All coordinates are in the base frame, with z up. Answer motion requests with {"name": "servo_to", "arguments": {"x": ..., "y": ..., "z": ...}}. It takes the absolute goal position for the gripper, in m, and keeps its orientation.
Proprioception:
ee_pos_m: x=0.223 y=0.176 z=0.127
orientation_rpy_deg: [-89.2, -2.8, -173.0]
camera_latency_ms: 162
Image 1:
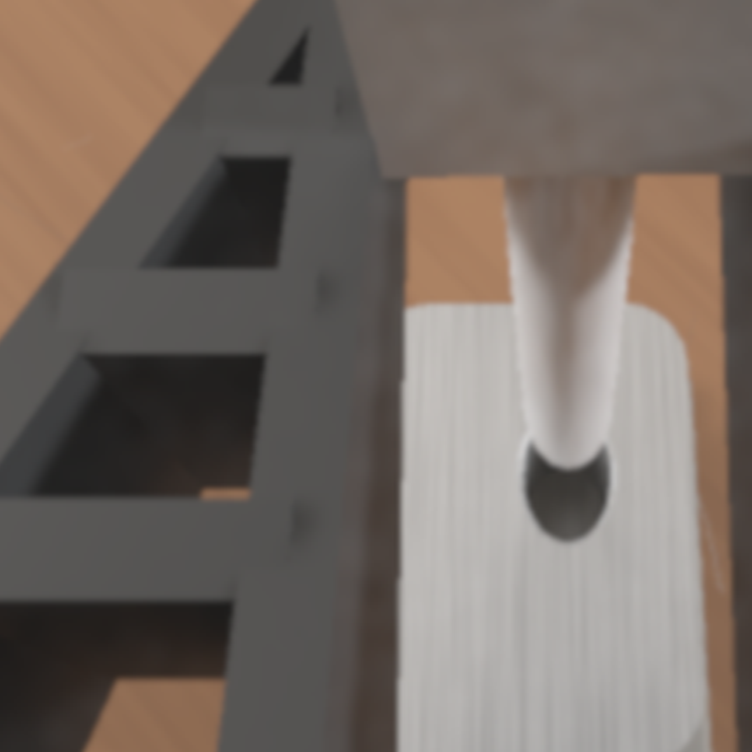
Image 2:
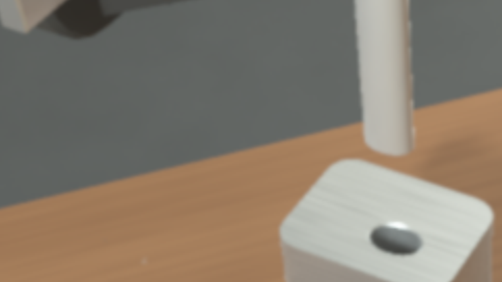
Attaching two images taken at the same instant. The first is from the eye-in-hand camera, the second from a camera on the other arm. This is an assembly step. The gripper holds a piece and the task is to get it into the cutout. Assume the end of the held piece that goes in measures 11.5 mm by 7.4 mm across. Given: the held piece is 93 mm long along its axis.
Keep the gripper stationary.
{"name": "servo_to", "arguments": {"x": 0.223, "y": 0.176, "z": 0.127}}
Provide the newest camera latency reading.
162 ms
